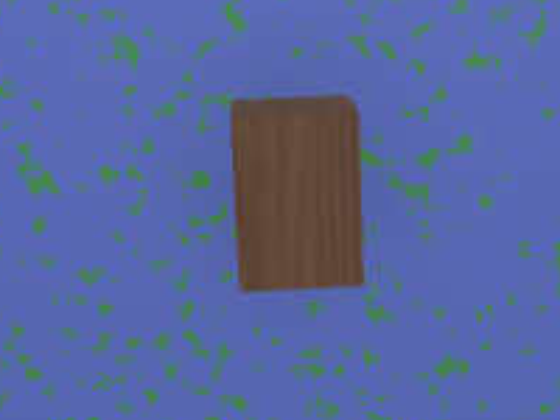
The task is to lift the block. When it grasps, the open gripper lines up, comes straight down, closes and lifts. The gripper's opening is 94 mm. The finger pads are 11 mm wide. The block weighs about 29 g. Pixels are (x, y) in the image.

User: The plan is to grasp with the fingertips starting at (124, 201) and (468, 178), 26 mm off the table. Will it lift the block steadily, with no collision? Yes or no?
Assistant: Yes
